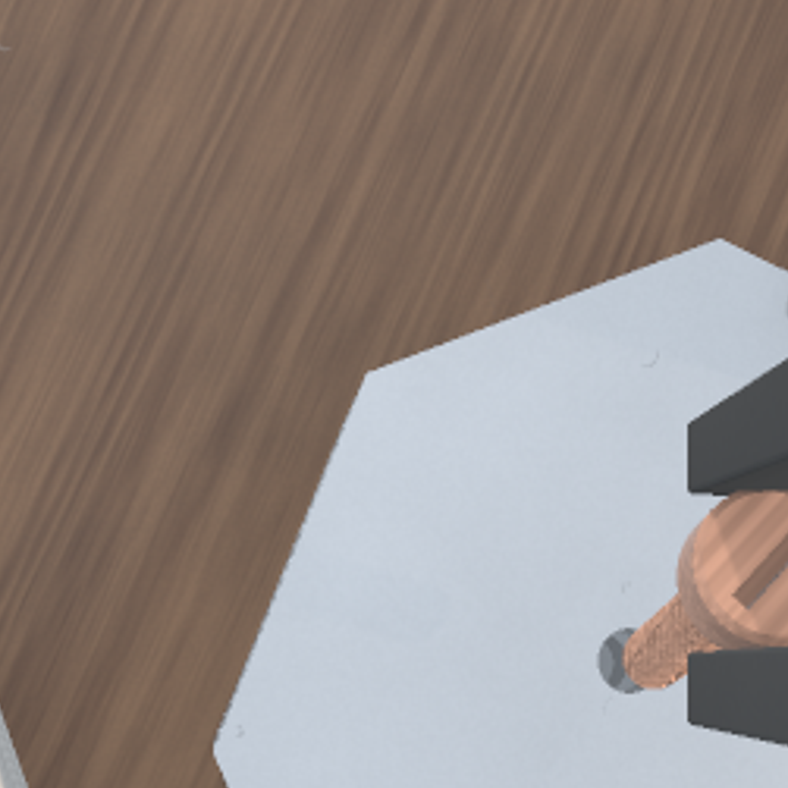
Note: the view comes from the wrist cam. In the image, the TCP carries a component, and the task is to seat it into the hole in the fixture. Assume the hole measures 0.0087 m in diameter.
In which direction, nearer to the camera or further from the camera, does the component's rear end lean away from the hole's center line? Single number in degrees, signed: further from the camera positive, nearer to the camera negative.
-3
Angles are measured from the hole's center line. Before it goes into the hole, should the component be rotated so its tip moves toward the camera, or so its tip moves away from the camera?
It should be rotated so its tip moves toward the camera.
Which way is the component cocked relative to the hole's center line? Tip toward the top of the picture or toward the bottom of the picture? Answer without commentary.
Down
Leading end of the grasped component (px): (652, 659)
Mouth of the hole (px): (629, 660)
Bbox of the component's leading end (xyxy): [622, 629, 682, 689]
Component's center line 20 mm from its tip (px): (697, 624)
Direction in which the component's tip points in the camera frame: [-0.15, 0.18, 0.97]
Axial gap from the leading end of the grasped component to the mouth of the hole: 1.29 cm
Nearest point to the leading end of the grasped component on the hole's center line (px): (659, 659)
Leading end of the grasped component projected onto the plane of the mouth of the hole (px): (622, 661)
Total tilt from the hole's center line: 11°
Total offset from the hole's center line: 0.10 cm
